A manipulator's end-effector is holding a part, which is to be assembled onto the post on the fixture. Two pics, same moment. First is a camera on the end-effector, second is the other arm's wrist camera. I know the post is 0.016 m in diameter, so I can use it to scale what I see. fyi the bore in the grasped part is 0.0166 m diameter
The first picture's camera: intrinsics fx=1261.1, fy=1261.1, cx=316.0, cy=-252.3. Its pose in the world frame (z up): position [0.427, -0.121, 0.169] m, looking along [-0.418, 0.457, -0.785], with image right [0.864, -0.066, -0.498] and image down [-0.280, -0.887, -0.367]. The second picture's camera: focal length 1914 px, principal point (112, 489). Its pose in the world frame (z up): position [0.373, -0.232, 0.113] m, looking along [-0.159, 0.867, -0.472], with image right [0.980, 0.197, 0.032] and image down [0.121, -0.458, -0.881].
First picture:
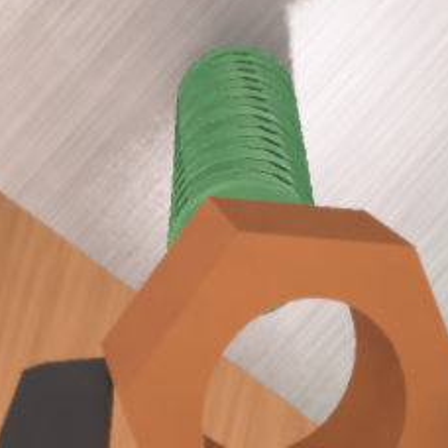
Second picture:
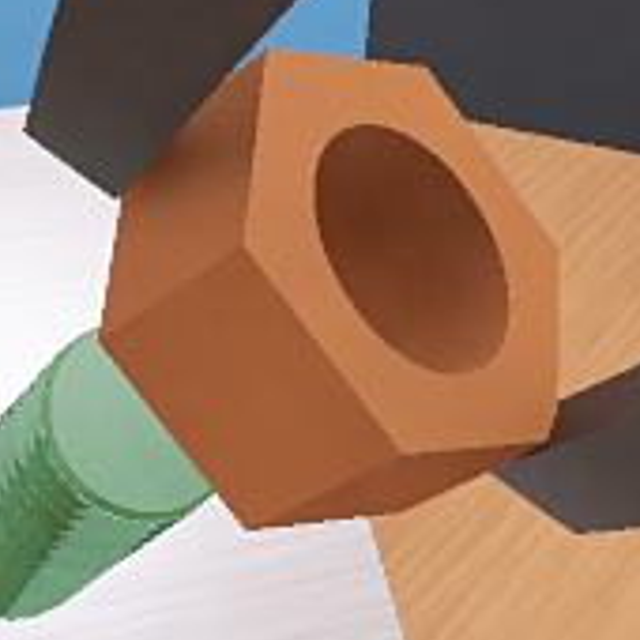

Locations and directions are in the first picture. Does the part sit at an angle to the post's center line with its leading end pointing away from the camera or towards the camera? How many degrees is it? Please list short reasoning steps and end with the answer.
Leading end at (266, 352)
10 mm back along its center line: (295, 393)
If it were straight, that would be at (271, 430)
The difference has a component of 29.5 px towards the camera
At about 11.17 px/mm, that's 29.5 / 11.17 = 2.6 mm
Its tail end leans asin(2.6 / 10) = 15° that way, so its leading end points away from the camera
Answer: away, 15°
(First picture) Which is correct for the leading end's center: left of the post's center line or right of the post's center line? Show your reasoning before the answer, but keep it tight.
Leading end at (266, 352), post at (244, 251)
Gap along the axis ≈ 17.8 mm
Pushed straight on, it lands at (258, 243)
Its miss has a component of 14.8 px right
Scale that way ≈ 9.8 px/mm
Offset = 14.8 / 9.8 = 1.5 mm
Answer: right
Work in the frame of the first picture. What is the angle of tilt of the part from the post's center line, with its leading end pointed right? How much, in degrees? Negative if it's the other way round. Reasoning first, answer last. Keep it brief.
Leading end at (266, 352)
10 mm back along its center line: (295, 393)
If it were straight, that would be at (271, 430)
The difference has a component of 25.7 px right
At about 12.39 px/mm, that's 25.7 / 12.39 = 2.1 mm
Its tail end leans asin(2.1 / 10) = 12° that way, so its leading end points left
Answer: -12
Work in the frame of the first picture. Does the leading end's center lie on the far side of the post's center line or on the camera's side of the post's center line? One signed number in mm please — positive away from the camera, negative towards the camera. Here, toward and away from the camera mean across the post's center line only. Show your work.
The first picture: leading end at (266, 352), post at (244, 251)
The second picture: leading end at (264, 338), post at (144, 416)
Let g be the gap along the axis, d the offset away from the first picture's camera, and s the offset to the right in the first picture
s ≈ 1.5 mm
In the first picture it looks 8.4 mm out along the axis: 0.51 g + 0.86 d - 0.01 s = 8.4
In the second picture it looks 9.3 mm out along the axis: 0.46 g - 0.85 d + 0.24 s = 9.3
Solving: g = 17.9 mm, d = -0.8 mm
Answer: -0.8
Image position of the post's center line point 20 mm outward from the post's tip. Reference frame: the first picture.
(250, 378)
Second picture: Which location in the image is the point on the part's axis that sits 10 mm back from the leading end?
(372, 273)
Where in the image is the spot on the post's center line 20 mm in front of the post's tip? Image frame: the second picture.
(253, 321)
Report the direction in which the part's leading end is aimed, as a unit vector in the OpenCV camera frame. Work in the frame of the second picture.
[-0.61, 0.34, 0.71]
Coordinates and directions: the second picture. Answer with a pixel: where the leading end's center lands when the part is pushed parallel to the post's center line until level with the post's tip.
(165, 420)
